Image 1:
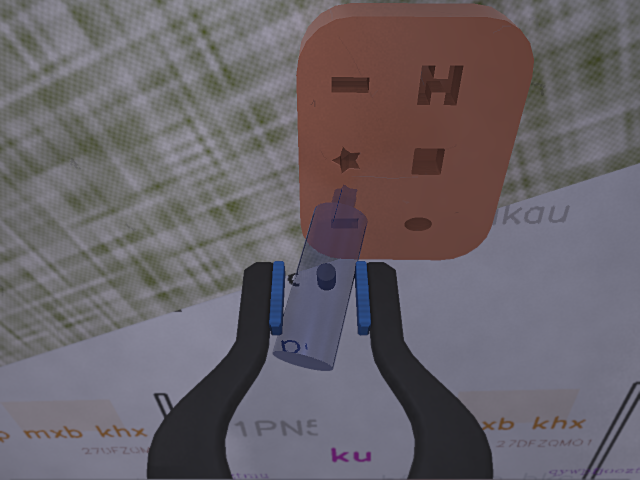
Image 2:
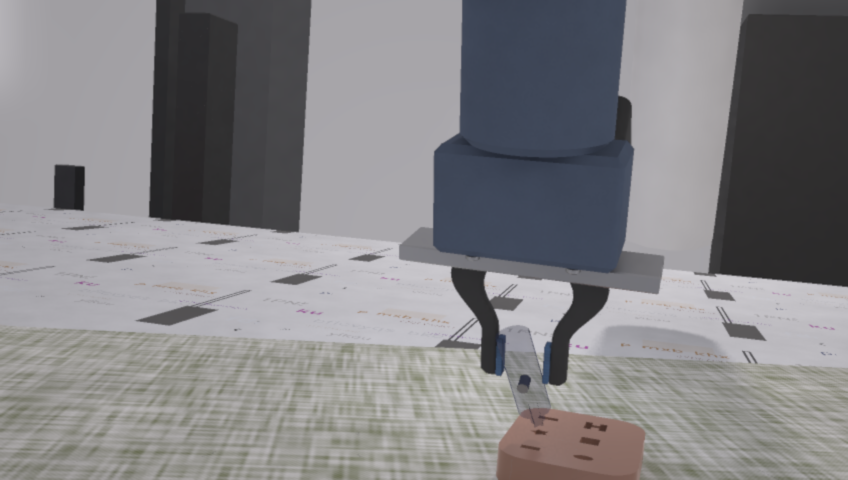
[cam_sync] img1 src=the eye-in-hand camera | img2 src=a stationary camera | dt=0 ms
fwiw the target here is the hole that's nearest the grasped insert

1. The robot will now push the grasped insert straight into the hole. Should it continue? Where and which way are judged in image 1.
No. Tilt the grasped insert's back end 15° to the right and 24° nearer to the camera, pivoting on its leading end. Shift the grasped insert 5.1 mm nearer to the camera. Then push it straight in.
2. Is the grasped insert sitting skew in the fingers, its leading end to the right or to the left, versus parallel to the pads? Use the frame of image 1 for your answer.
Right
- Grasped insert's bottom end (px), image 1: (347, 191)
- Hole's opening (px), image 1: (347, 160)
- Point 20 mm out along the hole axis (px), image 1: (349, 208)
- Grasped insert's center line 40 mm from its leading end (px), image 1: (303, 357)
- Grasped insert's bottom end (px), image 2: (538, 422)
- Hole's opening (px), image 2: (539, 432)
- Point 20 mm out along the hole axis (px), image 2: (544, 381)
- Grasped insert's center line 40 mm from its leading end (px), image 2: (513, 336)
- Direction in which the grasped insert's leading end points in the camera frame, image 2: [0.29, 0.86, 0.41]
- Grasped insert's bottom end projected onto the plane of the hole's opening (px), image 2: (537, 436)
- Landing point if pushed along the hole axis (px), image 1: (346, 179)
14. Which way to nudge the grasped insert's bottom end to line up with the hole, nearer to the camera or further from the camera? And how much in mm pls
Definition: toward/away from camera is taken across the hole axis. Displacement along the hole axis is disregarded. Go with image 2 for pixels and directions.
Further, 5.0 mm
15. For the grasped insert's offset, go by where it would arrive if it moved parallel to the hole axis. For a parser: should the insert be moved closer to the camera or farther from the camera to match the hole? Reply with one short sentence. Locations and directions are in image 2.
It should be moved farther from the camera.
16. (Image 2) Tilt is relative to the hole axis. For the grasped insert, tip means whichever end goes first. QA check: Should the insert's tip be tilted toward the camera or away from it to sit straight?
The tip should be tilted 23° toward the camera.
